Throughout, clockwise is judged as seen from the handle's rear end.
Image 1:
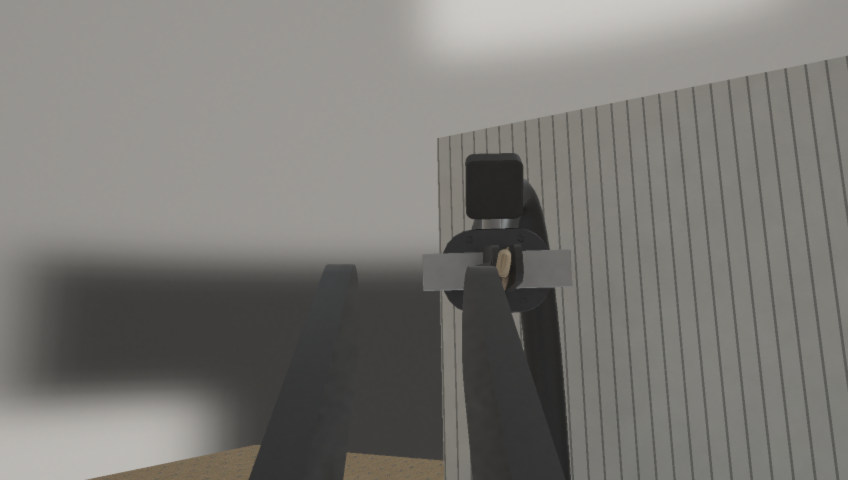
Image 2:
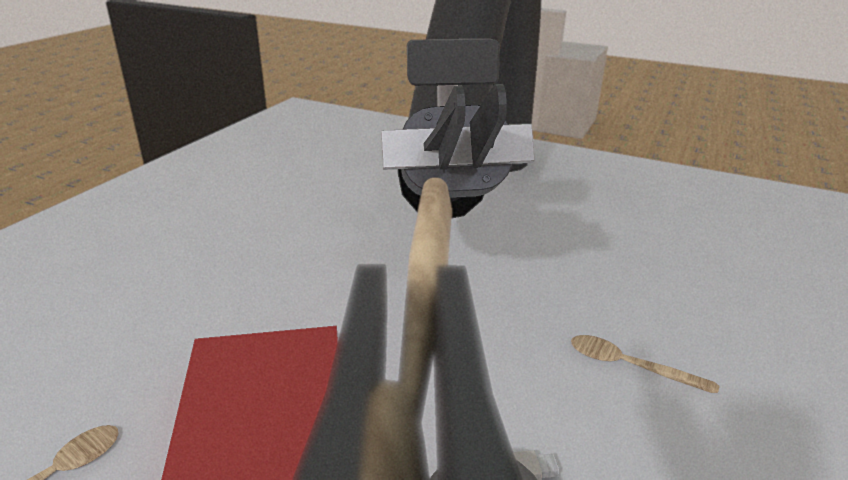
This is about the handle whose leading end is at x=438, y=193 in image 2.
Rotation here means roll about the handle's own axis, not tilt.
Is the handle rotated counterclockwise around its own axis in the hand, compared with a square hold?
Yes

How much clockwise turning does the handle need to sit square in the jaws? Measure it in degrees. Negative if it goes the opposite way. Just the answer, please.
12
